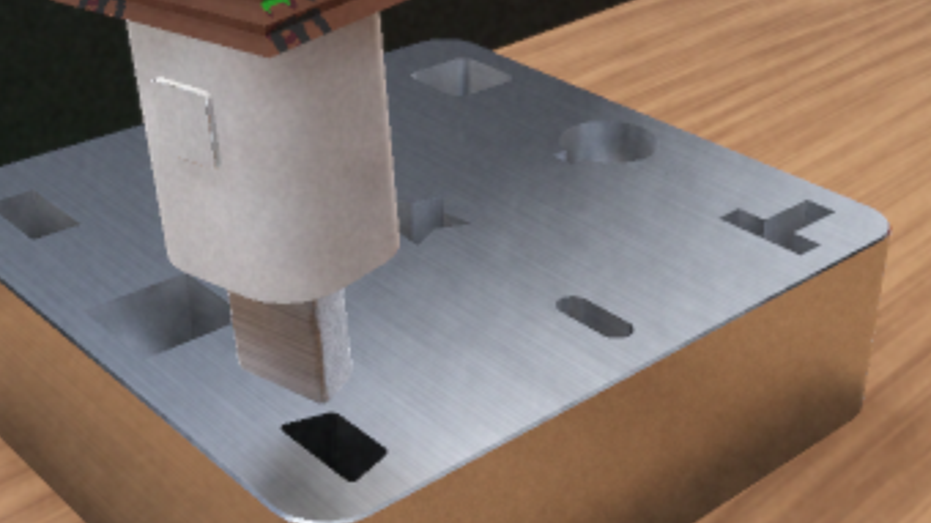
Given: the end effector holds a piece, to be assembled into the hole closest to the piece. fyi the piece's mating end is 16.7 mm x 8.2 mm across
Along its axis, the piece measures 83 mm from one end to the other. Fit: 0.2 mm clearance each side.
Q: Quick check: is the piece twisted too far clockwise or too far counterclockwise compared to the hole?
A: counterclockwise
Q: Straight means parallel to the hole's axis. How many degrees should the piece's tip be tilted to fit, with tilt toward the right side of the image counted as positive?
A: -3°
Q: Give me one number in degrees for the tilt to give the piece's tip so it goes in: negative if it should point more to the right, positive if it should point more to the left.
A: +3°
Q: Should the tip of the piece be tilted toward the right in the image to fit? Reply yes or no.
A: no
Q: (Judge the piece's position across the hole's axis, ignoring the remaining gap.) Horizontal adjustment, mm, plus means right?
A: 4.5 mm
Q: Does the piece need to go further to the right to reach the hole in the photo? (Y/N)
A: Y
